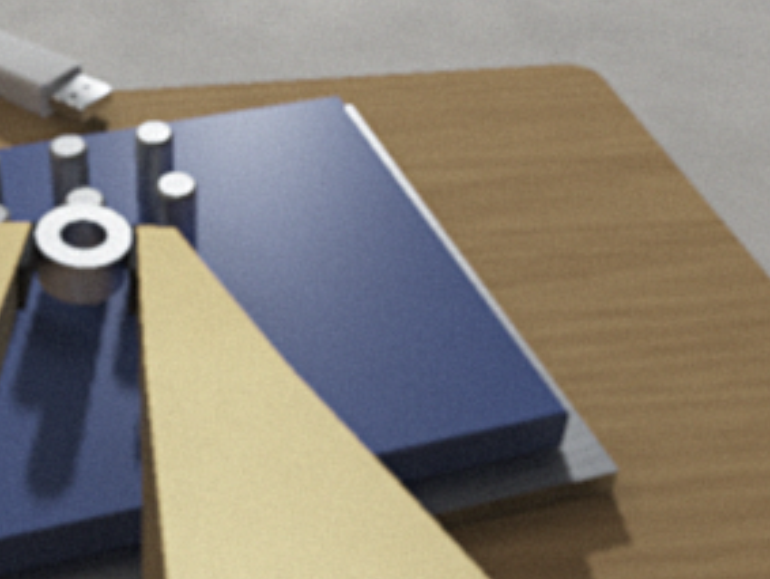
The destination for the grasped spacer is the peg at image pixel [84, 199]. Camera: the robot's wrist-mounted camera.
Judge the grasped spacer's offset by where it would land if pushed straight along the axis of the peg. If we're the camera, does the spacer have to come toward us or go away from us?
away from us
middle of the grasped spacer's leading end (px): (81, 273)
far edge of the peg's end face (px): (83, 189)
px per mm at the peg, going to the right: 5.6
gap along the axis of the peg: 2 mm
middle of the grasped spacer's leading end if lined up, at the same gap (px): (83, 191)
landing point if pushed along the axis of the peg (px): (82, 281)
